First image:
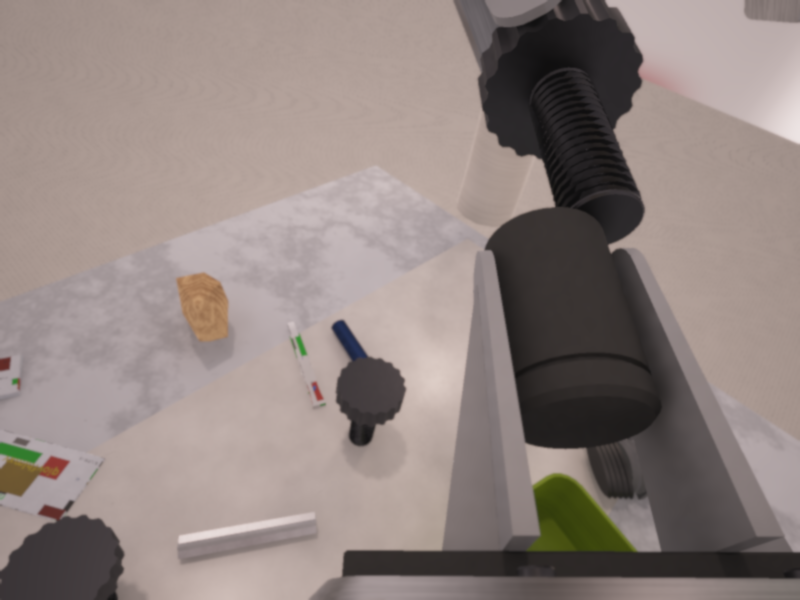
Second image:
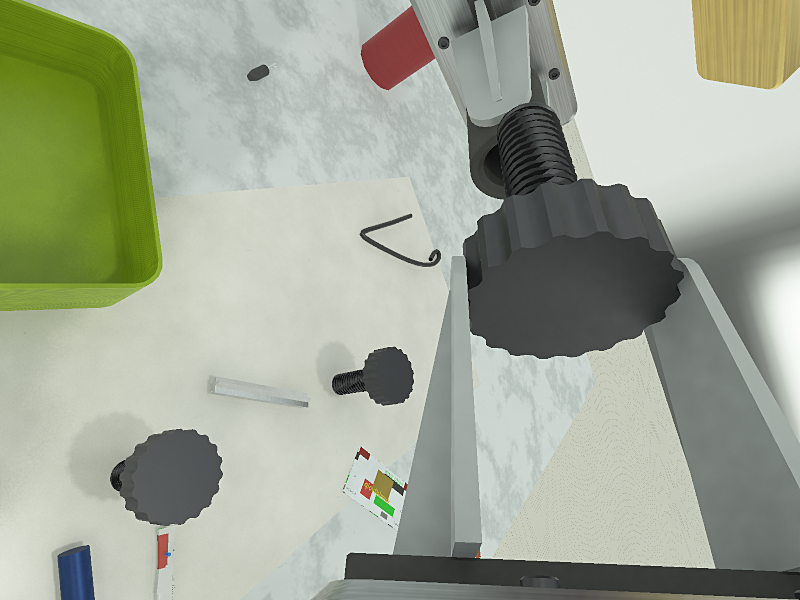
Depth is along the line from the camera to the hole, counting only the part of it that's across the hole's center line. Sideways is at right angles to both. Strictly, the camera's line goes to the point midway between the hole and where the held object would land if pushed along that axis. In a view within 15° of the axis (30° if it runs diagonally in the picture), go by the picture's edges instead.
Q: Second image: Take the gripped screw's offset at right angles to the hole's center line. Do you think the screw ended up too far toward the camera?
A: Yes
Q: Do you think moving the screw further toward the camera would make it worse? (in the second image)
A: Yes
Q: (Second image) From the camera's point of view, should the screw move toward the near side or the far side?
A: Toward the far side.
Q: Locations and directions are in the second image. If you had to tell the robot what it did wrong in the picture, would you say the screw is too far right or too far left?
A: I'd say it's too far right.
